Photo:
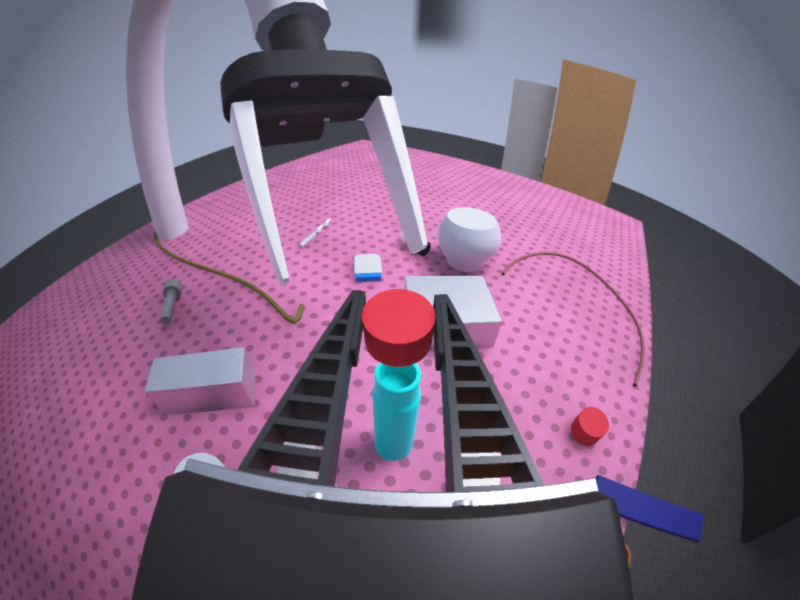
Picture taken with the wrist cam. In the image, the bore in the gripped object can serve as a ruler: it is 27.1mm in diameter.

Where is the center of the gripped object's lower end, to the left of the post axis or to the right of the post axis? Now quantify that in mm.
left, 1 mm
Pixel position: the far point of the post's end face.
(398, 355)
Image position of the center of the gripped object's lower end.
(398, 339)
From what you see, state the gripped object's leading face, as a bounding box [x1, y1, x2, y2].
[364, 314, 431, 367]
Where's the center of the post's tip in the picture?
(397, 372)
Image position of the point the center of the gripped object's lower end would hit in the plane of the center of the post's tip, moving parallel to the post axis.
(396, 383)
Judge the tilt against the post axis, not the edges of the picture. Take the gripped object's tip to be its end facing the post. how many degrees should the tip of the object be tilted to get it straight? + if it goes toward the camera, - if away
+5.3°
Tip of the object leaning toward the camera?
No
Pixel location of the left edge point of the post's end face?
(375, 371)
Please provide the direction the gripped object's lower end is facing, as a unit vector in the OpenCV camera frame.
[-0.01, 0.70, 0.72]
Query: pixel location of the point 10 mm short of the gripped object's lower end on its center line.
(398, 325)
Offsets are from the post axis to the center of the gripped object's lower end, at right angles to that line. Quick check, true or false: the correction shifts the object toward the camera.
False
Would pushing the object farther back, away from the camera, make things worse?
No
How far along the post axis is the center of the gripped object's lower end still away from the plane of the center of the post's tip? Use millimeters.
34 mm
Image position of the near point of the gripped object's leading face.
(396, 367)
